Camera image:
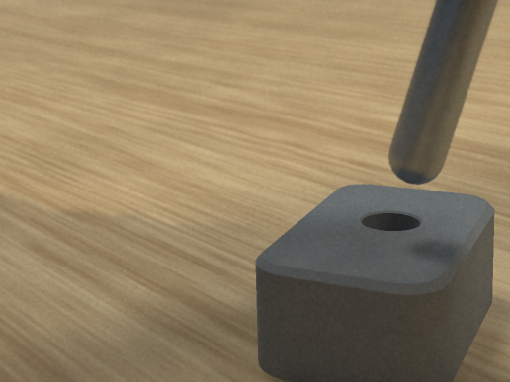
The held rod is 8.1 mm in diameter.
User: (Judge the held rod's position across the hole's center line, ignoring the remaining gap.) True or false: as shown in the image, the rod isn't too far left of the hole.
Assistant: True

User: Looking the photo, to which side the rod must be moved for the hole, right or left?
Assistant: Left

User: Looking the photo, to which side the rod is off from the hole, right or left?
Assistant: Right

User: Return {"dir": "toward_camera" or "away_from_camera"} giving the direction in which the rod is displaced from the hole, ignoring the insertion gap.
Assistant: {"dir": "toward_camera"}

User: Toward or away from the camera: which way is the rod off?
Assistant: Toward the camera

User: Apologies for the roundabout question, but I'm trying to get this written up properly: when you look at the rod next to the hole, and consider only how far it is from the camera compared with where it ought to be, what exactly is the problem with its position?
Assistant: It's too close to the camera

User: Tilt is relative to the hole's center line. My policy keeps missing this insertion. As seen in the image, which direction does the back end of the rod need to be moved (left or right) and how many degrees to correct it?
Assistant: Left, 16.6 degrees

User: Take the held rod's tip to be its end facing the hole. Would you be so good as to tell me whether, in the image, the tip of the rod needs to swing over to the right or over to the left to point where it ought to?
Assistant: It needs to swing 16.6° over to the right.
